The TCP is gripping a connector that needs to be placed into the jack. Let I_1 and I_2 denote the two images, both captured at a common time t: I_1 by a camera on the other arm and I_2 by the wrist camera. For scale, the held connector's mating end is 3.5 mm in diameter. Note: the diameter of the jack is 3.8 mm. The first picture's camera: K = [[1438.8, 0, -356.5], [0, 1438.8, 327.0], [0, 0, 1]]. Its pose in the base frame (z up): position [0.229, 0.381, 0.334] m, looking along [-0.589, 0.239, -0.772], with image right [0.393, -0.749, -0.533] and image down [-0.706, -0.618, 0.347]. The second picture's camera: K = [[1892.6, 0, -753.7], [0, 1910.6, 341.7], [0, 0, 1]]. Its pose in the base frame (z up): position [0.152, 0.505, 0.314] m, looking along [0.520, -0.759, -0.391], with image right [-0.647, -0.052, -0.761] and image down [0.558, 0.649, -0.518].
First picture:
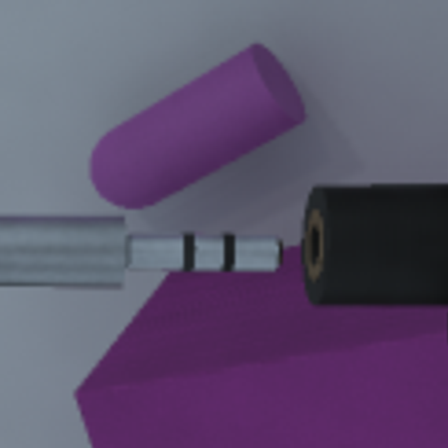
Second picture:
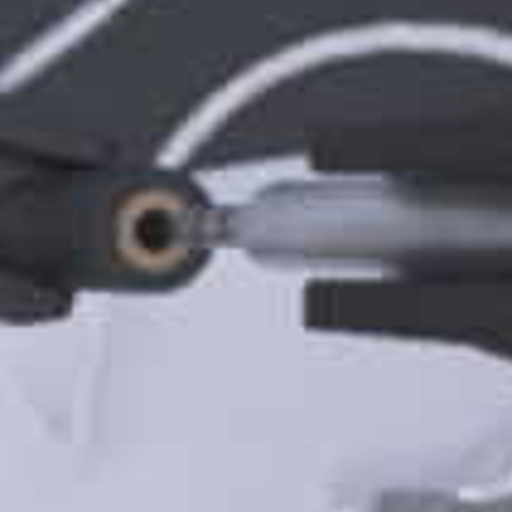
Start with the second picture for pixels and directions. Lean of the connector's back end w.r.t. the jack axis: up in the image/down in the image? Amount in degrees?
Down, 1°
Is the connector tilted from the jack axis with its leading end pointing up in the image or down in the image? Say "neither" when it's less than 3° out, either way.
neither
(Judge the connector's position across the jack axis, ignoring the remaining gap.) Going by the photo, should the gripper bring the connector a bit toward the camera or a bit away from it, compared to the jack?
A bit toward the camera, 1.4 mm.
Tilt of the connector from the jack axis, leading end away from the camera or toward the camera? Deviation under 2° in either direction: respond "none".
none
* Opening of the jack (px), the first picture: (315, 245)
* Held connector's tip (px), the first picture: (280, 253)
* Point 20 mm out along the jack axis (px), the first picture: (87, 246)
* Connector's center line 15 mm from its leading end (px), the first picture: (111, 251)
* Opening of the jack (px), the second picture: (155, 230)
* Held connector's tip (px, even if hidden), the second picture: (188, 226)
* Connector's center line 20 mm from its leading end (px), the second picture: (329, 226)
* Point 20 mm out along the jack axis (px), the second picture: (289, 228)
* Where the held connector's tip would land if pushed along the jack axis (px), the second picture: (171, 226)
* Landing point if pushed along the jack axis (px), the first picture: (311, 253)
